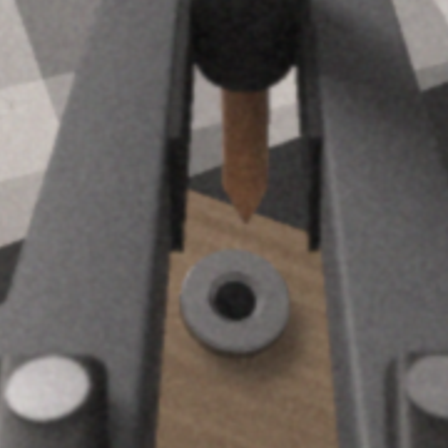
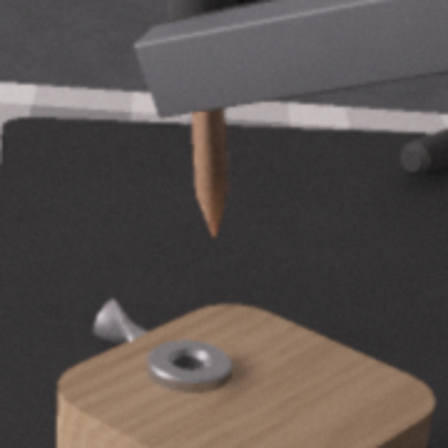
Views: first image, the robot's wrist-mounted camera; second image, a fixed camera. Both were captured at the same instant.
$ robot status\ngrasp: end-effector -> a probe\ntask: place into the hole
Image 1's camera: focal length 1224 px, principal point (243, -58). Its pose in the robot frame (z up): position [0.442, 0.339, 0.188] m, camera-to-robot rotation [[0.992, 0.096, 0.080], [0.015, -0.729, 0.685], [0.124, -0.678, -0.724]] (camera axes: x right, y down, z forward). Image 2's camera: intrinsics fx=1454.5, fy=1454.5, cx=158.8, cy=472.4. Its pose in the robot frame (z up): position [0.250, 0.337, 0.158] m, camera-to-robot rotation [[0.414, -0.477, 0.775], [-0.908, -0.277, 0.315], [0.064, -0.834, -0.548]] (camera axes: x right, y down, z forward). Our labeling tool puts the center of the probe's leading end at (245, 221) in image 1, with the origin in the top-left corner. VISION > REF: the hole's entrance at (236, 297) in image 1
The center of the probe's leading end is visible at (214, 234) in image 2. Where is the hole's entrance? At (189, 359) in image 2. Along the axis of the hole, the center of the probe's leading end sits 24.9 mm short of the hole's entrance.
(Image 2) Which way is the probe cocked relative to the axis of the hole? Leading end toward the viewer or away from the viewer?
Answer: away

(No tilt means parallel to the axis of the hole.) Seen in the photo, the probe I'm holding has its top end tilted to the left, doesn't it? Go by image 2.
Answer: Yes

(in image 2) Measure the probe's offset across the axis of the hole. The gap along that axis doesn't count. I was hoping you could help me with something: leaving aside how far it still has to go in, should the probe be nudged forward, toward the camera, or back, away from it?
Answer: back

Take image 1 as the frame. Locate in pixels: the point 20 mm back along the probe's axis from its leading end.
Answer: (245, 110)

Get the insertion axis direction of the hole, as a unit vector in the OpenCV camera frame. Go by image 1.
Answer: [-0.12, 0.68, 0.72]

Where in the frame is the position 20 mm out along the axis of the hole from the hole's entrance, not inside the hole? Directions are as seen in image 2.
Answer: (198, 254)

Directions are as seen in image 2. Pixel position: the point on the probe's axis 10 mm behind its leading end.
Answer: (211, 179)

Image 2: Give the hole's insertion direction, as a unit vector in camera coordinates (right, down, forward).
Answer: [-0.06, 0.83, 0.55]

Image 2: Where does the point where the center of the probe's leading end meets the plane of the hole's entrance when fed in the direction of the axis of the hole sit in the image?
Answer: (202, 368)

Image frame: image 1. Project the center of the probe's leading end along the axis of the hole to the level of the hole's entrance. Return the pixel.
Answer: (222, 318)
